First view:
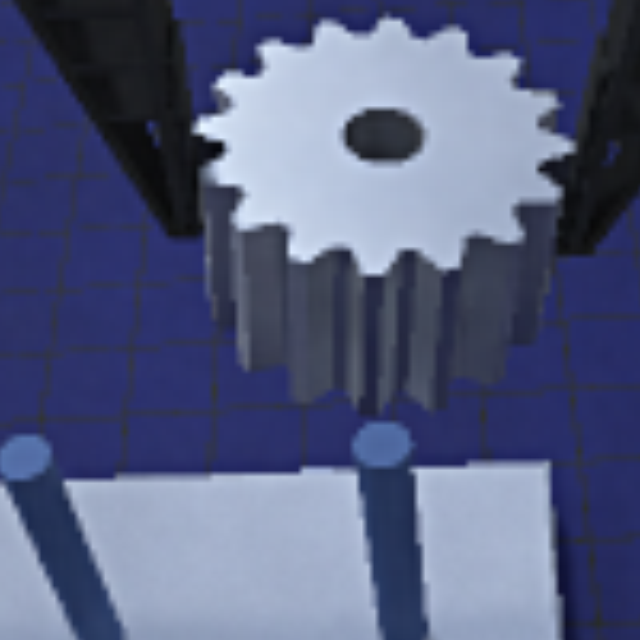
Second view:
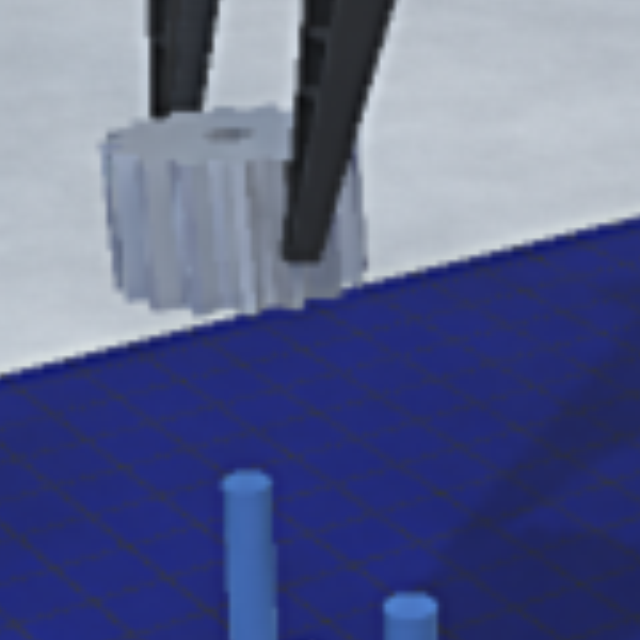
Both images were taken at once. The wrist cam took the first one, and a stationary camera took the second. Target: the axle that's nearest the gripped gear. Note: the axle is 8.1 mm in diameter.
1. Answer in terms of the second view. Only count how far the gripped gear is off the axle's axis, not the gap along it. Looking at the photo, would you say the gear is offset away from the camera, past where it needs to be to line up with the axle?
Yes
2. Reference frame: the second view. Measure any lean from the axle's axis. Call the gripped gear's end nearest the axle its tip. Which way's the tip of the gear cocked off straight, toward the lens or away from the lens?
Toward
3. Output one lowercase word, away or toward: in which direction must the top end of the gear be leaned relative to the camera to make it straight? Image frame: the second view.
toward
